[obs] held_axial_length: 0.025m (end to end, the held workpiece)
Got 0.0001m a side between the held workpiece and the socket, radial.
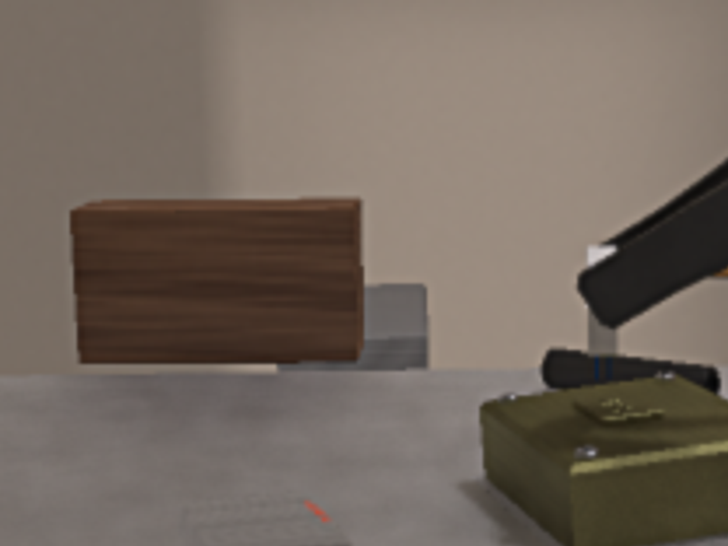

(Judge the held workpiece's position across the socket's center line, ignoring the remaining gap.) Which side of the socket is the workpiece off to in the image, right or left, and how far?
Left, 2.3 mm
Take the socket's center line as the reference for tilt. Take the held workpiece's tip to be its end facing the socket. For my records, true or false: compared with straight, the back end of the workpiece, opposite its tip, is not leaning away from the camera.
True
